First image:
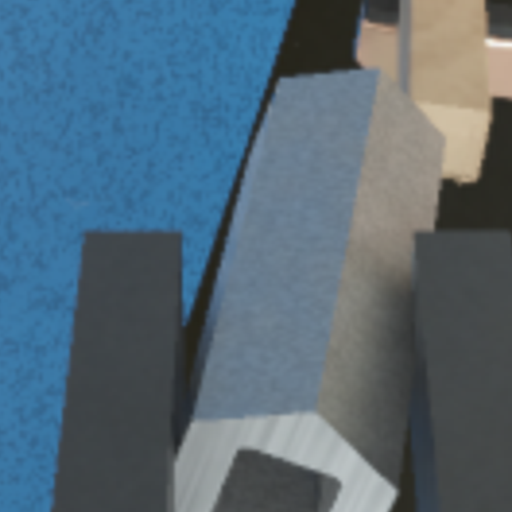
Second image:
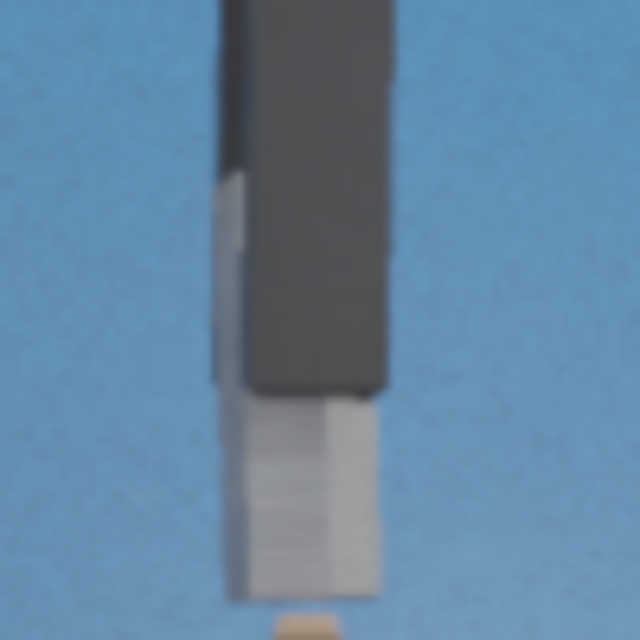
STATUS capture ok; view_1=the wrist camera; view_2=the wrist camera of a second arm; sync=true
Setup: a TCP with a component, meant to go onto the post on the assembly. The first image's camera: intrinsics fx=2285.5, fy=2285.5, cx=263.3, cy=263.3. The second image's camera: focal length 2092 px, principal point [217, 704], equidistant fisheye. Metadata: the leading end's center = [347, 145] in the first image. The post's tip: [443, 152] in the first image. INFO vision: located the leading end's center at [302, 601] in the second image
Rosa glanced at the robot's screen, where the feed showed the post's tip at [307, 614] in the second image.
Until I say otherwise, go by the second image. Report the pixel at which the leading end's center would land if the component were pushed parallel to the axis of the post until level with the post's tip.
[302, 609]

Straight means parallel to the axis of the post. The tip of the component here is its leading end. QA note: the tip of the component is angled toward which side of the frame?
Right

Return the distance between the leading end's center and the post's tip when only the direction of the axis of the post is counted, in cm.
0.07 cm

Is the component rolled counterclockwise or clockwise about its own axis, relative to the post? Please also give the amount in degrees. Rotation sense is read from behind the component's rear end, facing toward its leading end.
clockwise, 11°

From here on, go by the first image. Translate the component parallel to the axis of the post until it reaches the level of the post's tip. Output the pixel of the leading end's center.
[347, 140]

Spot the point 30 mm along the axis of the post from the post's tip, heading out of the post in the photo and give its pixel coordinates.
[446, 396]

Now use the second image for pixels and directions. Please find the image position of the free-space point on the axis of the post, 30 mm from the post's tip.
[307, 286]

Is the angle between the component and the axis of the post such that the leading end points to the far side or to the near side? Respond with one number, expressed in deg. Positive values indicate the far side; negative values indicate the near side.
-4

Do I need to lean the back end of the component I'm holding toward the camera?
Yes.

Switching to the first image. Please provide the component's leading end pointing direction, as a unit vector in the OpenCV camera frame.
[0.14, -0.58, 0.81]

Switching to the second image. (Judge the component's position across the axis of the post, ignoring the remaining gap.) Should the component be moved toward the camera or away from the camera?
toward the camera

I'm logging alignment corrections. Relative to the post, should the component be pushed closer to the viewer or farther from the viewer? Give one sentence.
It should be pushed closer to the viewer.

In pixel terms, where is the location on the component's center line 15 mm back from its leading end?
[297, 444]

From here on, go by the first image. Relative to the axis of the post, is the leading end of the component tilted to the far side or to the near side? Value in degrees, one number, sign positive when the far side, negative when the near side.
-1

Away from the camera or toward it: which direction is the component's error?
Toward the camera.

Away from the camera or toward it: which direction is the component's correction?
Away from the camera.
